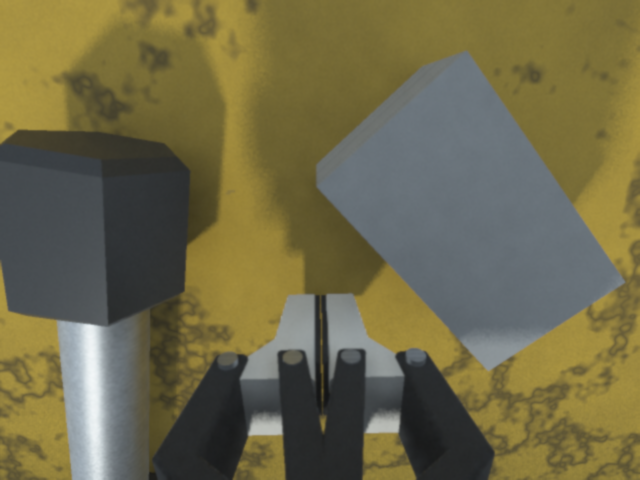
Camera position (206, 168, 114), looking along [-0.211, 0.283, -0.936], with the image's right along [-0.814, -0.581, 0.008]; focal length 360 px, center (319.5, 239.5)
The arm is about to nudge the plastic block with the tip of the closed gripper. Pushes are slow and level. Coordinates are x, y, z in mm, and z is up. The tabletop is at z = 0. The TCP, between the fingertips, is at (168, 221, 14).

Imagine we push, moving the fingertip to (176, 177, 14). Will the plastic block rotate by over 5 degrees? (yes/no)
yes
